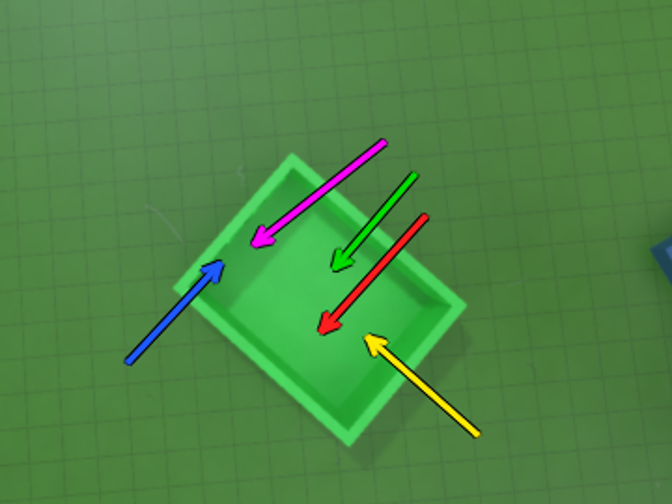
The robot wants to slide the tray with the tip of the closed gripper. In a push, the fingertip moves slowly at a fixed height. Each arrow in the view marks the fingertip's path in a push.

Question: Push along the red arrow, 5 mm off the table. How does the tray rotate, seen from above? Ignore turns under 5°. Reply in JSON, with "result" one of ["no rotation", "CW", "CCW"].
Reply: {"result": "CW"}
